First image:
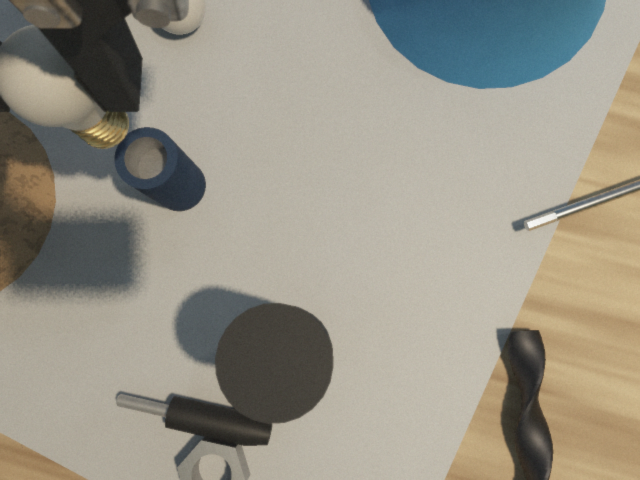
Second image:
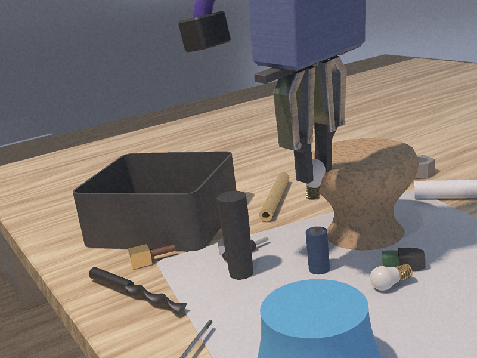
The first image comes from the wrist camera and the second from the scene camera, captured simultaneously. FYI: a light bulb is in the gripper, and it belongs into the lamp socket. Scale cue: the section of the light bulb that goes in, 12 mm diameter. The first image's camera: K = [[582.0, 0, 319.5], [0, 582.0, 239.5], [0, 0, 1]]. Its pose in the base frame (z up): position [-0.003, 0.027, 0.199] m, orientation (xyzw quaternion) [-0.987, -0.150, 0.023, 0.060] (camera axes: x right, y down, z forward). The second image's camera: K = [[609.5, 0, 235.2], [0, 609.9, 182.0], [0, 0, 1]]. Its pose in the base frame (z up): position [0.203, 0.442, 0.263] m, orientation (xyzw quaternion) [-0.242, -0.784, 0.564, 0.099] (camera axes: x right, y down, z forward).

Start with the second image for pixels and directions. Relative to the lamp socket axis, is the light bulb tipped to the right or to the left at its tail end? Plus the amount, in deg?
5.5° right
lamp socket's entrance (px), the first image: (145, 157)
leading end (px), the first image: (105, 126)
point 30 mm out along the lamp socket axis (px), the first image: (104, 124)
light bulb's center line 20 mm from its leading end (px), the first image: (62, 87)
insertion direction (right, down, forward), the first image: [0.03, 0.12, 0.99]
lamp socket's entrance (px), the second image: (316, 230)
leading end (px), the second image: (312, 197)
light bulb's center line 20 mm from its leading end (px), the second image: (313, 175)
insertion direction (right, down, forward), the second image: [0.12, 0.93, 0.35]
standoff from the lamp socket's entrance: 30.6 mm
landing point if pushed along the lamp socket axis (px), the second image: (315, 231)
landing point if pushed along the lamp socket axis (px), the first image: (147, 160)

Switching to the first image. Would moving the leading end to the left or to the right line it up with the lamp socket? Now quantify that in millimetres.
0.6 mm left
